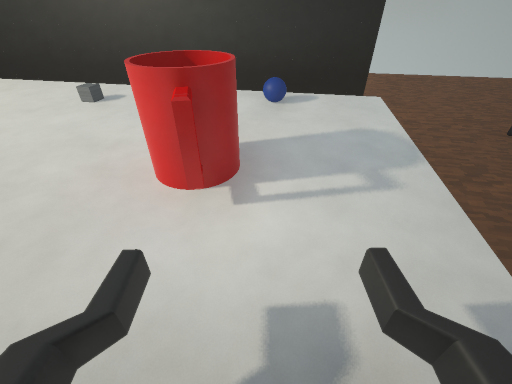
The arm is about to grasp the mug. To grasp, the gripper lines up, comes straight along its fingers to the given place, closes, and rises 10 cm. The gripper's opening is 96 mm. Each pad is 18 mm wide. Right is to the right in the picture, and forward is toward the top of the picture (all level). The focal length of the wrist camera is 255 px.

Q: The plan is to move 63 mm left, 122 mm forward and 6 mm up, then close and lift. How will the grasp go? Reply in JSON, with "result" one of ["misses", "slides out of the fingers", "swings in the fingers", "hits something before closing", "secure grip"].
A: {"result": "secure grip"}

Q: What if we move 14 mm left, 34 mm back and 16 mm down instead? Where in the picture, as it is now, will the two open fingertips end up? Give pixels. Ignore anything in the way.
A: (88, 364) and (344, 361)

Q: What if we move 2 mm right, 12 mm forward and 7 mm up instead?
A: (155, 231) and (361, 230)

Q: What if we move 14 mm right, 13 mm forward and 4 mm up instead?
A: (184, 234) and (384, 233)

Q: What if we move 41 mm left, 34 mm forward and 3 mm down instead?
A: (96, 217) and (266, 216)
